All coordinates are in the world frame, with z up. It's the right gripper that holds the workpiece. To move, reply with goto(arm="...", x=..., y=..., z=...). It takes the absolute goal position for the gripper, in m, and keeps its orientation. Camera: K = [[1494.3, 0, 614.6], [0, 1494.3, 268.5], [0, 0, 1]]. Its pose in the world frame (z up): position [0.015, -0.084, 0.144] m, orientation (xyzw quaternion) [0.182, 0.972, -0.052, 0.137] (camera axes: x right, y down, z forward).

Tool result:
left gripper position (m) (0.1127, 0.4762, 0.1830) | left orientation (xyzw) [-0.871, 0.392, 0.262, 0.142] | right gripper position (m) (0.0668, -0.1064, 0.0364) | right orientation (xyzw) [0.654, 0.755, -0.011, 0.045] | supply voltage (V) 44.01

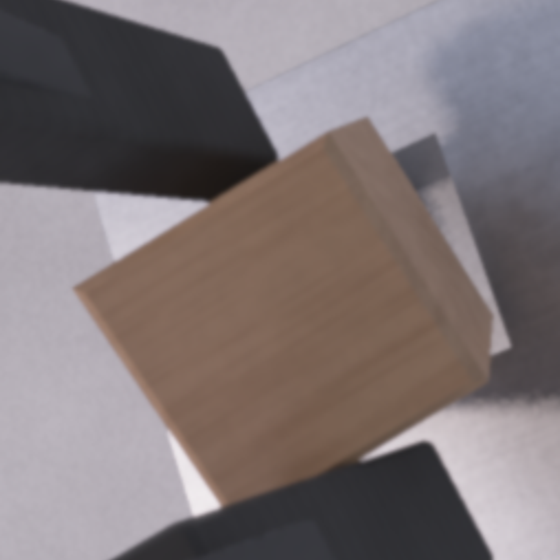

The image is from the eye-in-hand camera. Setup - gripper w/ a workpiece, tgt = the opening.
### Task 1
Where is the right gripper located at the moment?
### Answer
(0.0668, -0.1064, 0.0364)

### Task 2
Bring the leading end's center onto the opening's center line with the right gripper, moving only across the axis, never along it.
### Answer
goto(arm="right", x=0.0669, y=-0.1064, z=0.0364)

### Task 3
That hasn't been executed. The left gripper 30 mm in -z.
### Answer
goto(arm="left", x=0.1127, y=0.4762, z=0.1530)
